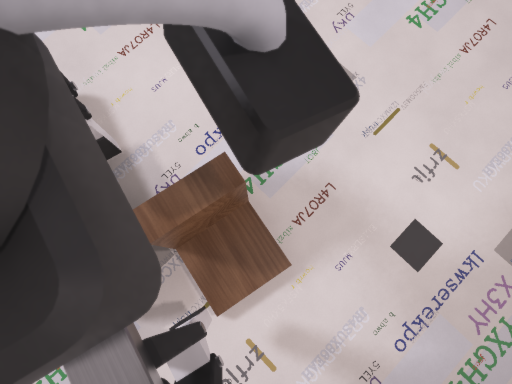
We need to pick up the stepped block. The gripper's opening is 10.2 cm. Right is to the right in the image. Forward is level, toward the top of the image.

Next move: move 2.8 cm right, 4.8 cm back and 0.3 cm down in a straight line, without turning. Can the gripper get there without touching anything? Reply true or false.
false
